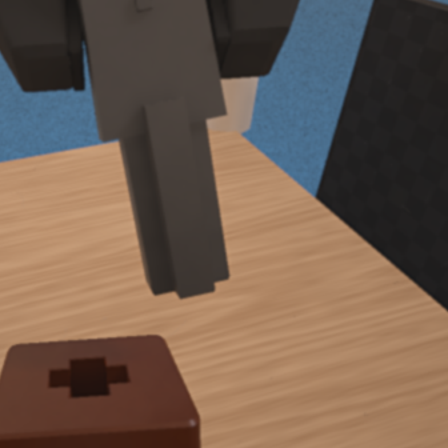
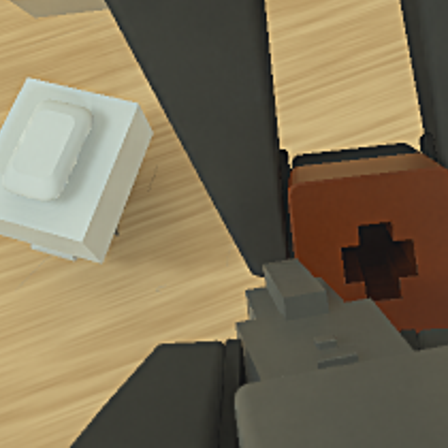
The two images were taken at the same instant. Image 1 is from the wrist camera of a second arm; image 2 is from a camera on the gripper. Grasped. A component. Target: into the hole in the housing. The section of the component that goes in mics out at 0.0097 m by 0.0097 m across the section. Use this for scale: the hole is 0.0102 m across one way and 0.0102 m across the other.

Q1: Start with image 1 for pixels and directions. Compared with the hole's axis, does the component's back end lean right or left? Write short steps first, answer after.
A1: Tip at [187, 282]
30 mm back along its center line: [144, 37]
If it were straight, that would be at [179, 34]
The difference has a component of 37.0 px left
At about 8.86 px/mm, that's 37.0 / 8.86 = 4.2 mm
Its back end leans asin(4.2 / 30) = 8° that way, so its tip points right
Final answer: left
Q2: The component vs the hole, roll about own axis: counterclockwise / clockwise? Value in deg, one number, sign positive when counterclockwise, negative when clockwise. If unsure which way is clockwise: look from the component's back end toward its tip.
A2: +1
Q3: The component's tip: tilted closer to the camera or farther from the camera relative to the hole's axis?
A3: farther
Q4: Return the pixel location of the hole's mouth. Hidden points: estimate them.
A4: [88, 375]
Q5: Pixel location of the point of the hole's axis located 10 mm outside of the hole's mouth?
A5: [83, 301]
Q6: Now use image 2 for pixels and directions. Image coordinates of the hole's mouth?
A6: [379, 261]
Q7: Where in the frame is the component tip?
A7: [284, 301]
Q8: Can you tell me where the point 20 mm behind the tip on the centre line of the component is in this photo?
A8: [308, 339]
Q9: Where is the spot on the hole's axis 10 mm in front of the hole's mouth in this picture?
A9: [387, 280]
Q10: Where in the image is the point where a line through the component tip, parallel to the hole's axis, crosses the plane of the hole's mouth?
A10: [286, 278]
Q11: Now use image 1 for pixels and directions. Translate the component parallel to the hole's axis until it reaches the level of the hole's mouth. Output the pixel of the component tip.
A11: [189, 365]
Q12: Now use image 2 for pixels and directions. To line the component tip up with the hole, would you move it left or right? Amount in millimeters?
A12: 13.1 mm right
